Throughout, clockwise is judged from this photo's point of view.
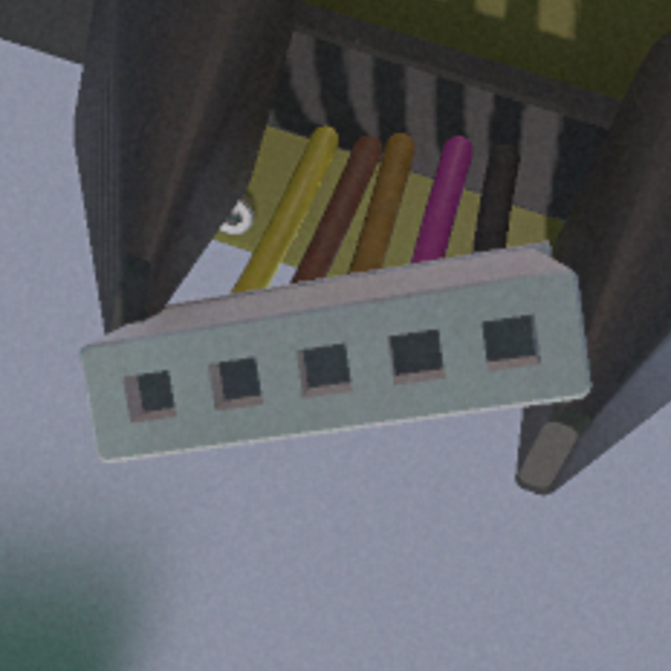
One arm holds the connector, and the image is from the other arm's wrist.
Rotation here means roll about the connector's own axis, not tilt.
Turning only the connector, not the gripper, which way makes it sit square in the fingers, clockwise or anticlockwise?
Clockwise

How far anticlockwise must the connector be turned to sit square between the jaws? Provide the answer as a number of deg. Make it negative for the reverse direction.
-29
